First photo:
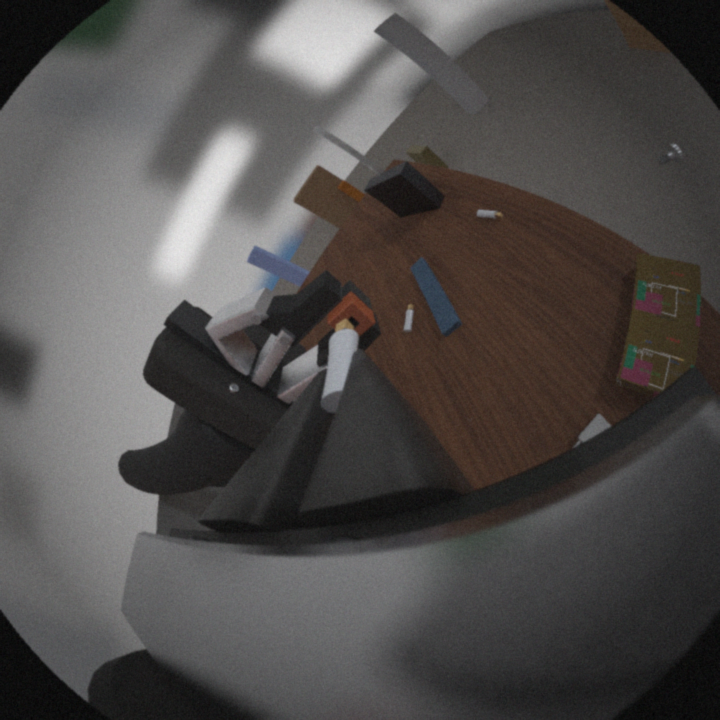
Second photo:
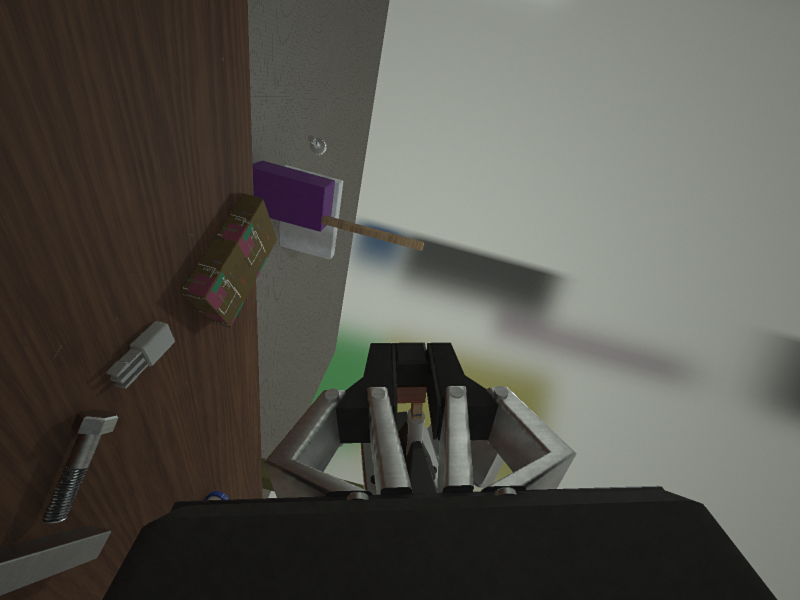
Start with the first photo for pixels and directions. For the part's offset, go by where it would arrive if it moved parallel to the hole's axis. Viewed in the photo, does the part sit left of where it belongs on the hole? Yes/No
Yes
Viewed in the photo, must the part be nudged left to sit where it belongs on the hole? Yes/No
No
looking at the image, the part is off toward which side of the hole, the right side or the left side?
the left side
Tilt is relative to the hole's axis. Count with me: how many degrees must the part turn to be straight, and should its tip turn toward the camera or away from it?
4 degrees, away from the camera.
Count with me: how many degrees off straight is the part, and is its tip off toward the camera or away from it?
4 degrees, toward the camera.
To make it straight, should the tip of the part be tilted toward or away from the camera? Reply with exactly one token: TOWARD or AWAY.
AWAY
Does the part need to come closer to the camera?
No.
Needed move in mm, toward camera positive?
-3 mm
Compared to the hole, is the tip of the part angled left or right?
Right.
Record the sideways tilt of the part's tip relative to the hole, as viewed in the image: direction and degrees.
Right, 4°
